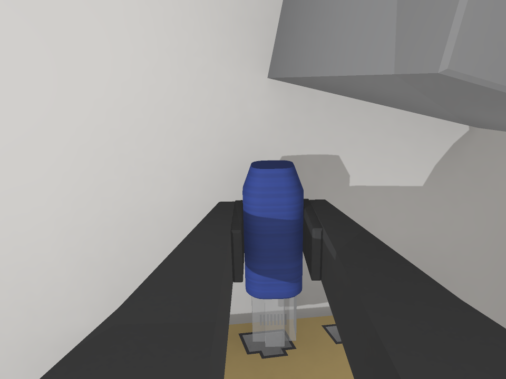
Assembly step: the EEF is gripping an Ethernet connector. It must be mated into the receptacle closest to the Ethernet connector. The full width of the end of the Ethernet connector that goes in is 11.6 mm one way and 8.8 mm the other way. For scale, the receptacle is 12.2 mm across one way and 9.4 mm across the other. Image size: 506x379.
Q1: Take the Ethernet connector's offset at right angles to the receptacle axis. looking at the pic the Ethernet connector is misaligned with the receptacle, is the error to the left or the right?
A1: to the right
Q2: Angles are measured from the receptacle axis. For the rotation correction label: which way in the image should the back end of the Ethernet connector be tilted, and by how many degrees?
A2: Right, 6.9°
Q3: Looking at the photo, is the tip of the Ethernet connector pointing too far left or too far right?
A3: It's pointing too far right.
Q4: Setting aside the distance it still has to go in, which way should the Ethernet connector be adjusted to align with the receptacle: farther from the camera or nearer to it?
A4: Nearer
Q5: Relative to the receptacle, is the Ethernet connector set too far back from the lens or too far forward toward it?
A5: Too far back from the lens, 0.7 mm.
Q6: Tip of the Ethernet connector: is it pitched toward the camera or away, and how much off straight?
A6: Away, 2.8°
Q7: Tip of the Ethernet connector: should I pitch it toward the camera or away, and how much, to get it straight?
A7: Toward, 2.8°
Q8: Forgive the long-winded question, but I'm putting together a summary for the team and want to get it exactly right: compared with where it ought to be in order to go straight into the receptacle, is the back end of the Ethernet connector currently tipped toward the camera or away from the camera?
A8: Toward
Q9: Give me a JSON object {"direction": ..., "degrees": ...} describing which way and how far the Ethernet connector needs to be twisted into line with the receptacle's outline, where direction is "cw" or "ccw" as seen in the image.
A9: {"direction": "ccw", "degrees": 16.8}
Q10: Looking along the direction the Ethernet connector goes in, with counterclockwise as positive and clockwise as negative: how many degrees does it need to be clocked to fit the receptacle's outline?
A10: 16.8°
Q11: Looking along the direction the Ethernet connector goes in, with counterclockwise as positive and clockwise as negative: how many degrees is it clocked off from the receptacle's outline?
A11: -16.8°
